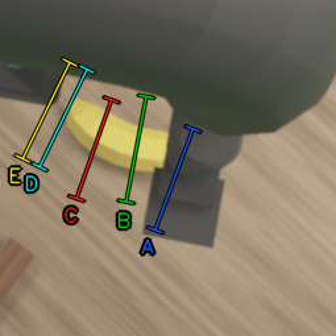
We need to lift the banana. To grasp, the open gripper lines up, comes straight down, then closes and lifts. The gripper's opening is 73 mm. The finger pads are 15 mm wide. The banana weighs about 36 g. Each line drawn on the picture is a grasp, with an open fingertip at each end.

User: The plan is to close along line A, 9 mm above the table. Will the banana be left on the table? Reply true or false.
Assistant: true
